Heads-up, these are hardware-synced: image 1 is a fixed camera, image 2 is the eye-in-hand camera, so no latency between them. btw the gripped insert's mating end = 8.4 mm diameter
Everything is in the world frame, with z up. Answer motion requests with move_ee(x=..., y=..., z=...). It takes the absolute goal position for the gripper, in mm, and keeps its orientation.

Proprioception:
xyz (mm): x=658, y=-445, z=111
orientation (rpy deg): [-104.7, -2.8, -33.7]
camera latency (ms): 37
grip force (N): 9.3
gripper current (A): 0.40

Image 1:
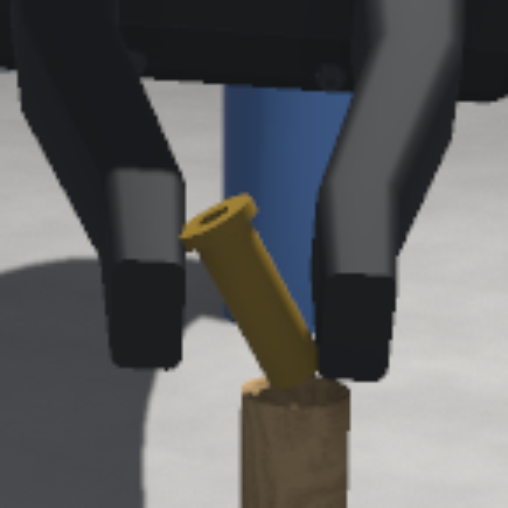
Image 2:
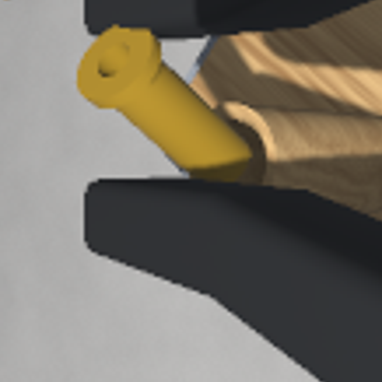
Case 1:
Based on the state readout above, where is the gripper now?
x=658, y=-445, z=111
